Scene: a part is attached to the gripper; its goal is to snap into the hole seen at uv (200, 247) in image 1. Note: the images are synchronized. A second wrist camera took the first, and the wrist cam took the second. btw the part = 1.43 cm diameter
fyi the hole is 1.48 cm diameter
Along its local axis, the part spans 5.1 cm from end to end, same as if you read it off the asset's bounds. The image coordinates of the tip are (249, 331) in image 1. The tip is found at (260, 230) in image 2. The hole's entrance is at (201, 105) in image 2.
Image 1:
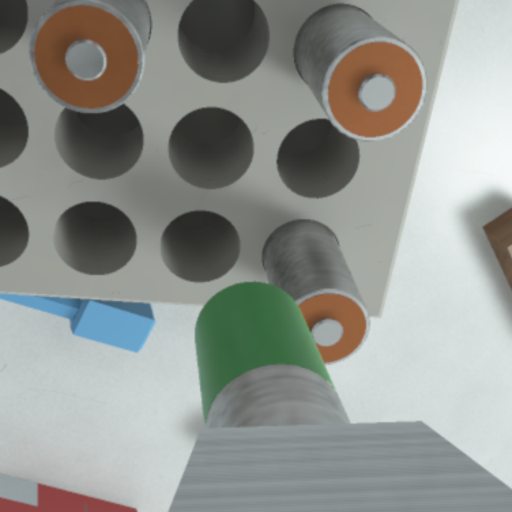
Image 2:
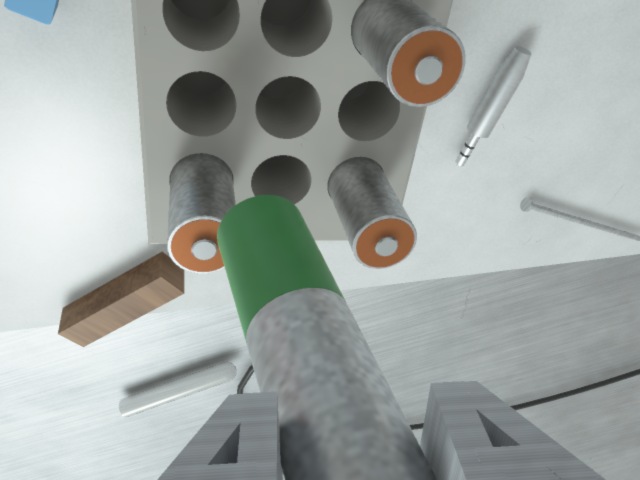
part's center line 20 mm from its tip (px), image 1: (272, 414)
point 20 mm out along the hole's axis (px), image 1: (204, 303)
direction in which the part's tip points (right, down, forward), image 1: [-0.13, -0.35, 0.93]
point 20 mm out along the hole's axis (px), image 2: (203, 147)
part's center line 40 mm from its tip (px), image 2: (345, 445)
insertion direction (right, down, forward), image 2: [-0.19, -0.58, 0.79]
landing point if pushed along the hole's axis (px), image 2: (241, 124)
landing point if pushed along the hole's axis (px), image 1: (228, 206)
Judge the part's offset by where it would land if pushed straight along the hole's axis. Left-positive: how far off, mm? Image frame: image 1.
-6 mm
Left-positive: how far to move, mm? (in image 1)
6 mm
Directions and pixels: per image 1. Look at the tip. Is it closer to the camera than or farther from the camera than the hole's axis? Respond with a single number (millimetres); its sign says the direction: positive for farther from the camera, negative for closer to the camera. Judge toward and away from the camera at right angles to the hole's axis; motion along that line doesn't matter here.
-8
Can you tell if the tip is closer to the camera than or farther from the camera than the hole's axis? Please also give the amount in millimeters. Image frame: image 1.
closer, 8 mm
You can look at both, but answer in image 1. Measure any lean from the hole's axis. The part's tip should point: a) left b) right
b
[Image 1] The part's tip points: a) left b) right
a
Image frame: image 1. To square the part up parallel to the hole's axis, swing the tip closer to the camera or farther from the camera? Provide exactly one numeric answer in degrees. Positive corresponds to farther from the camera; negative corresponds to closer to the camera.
-7
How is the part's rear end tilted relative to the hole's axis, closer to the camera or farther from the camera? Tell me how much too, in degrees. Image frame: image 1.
closer, 7°
